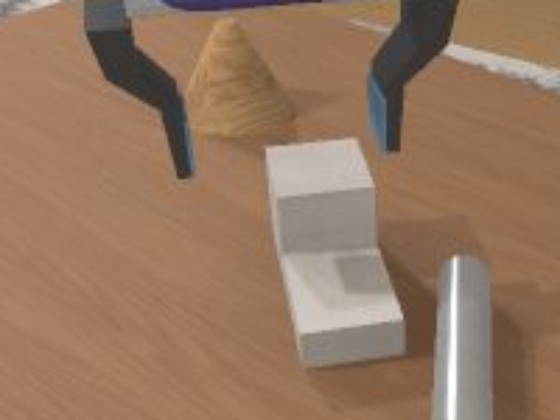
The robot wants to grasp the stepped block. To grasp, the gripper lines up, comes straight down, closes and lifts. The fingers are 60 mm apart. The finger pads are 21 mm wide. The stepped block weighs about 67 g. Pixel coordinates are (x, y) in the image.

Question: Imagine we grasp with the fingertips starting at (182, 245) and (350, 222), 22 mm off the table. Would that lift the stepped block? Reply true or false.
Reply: false
